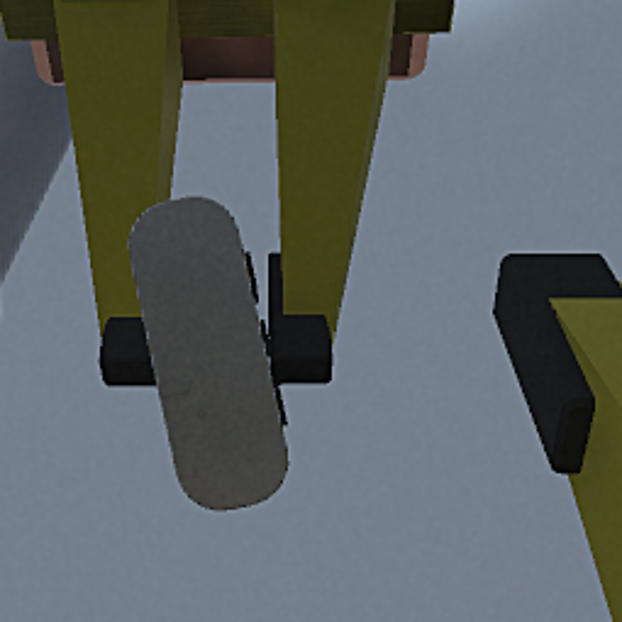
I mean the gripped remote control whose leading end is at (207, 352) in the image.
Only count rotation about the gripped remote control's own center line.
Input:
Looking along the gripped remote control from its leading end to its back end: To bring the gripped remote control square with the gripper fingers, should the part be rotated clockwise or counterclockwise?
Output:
clockwise
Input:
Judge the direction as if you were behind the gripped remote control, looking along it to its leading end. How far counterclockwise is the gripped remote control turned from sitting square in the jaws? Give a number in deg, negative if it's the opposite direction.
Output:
-12
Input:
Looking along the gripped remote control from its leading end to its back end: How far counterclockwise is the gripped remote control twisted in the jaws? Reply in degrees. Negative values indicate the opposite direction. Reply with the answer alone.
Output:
12
